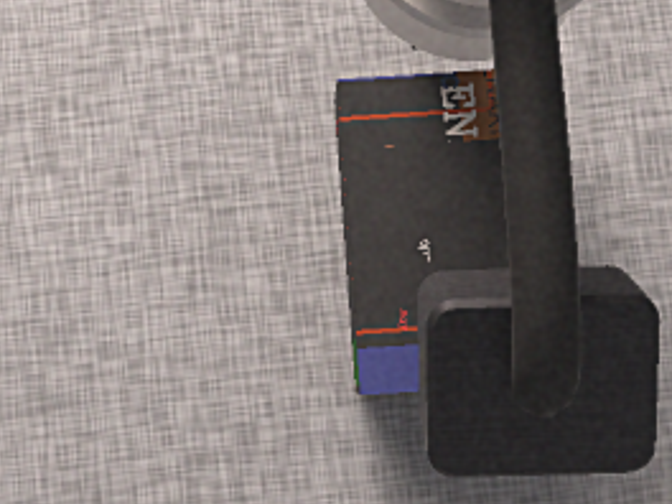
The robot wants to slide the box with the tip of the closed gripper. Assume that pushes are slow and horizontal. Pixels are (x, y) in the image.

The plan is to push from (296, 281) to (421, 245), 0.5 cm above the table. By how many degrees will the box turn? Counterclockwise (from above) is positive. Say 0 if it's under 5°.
0
